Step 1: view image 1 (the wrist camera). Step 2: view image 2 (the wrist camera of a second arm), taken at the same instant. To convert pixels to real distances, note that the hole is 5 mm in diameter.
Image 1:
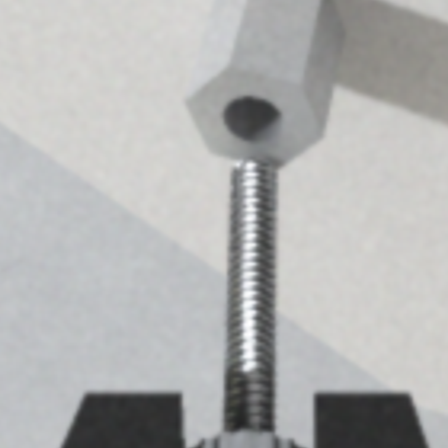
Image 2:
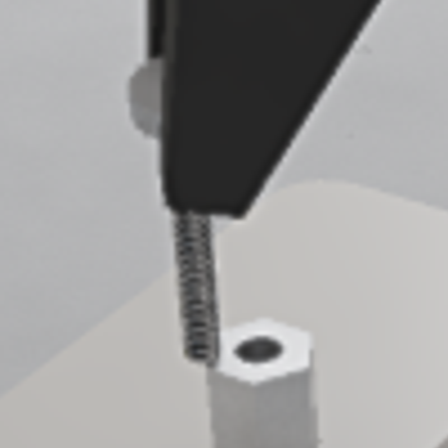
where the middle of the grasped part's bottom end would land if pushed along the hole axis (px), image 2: (203,355)
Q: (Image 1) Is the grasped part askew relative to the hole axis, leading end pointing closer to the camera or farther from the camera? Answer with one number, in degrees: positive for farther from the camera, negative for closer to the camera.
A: +2
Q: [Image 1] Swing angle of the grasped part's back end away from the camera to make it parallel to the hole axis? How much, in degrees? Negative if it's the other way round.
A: +2
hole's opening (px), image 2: (259,350)
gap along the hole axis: 0.4 mm
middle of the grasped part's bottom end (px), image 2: (202,352)
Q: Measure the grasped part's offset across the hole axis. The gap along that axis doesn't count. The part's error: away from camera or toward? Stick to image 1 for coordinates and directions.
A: Away from the camera.
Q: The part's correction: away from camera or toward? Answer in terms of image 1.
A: Toward the camera.
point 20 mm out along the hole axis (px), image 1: (204,314)
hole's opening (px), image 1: (253,120)
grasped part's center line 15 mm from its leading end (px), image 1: (251,314)
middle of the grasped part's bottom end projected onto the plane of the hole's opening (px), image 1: (254,169)
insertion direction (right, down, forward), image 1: [0.16, -0.80, 0.58]
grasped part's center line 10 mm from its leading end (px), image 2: (196,273)
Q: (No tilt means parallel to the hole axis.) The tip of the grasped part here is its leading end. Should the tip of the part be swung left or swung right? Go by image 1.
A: It should be swung right.
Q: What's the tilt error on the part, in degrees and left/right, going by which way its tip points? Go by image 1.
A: 9° left
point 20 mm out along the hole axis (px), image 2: (245,169)
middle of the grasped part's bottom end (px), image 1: (253,172)
